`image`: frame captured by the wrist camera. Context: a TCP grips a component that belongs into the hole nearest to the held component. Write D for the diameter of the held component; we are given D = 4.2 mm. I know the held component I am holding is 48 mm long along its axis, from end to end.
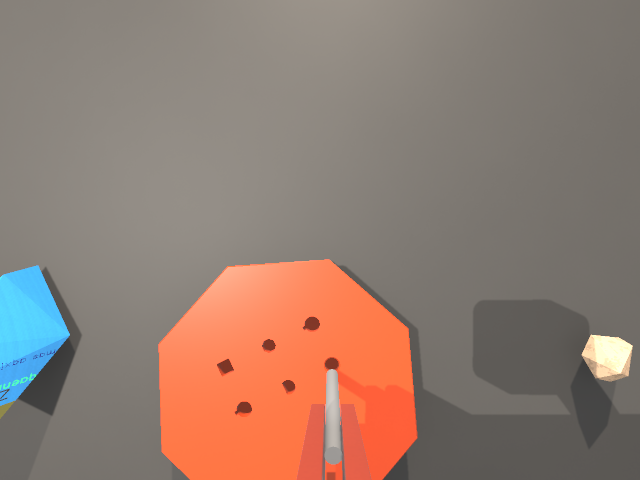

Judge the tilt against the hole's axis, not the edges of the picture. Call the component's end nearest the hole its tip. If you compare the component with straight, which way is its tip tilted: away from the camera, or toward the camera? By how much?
Toward the camera, 5 degrees
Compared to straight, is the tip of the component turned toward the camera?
Yes
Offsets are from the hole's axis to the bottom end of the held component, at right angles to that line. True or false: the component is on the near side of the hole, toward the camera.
False
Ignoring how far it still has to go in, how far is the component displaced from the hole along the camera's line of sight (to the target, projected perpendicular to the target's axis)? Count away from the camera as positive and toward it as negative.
+3 mm
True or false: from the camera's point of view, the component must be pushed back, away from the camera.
False
